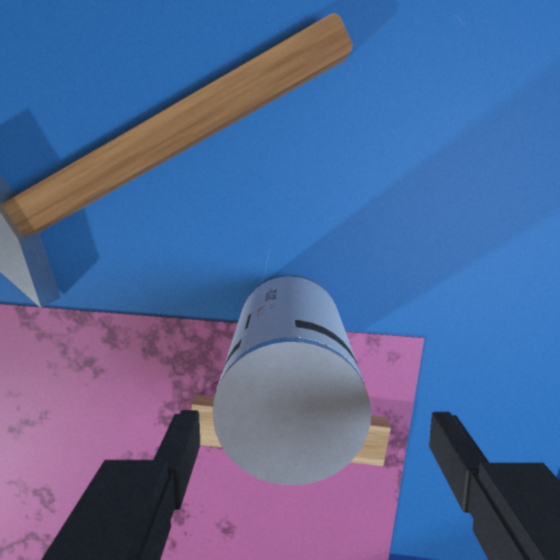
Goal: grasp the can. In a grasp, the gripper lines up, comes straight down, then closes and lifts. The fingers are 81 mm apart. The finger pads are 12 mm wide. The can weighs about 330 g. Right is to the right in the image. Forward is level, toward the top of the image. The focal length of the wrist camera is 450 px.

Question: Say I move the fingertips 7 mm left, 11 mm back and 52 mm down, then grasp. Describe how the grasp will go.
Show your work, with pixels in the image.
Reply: Open fingertips: (206, 388) and (378, 389)
Their height above the table: 97 mm
Way in: clear.
The fingers overlap it by 25 mm from their tips.
Width at the pads: 65 mm
Once gripped, the pads press on it head-on.
Weight: about 330 g
Center of mass: (290, 357), 0 mm horizontally from the middle of where it's gripped
The pads can hold that.
Answer: It's held firmly, and lifts cleanly.

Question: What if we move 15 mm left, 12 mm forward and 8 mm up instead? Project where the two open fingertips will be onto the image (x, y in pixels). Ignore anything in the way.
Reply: (149, 409) and (395, 411)

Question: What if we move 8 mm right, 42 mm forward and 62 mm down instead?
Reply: (237, 273) and (411, 274)
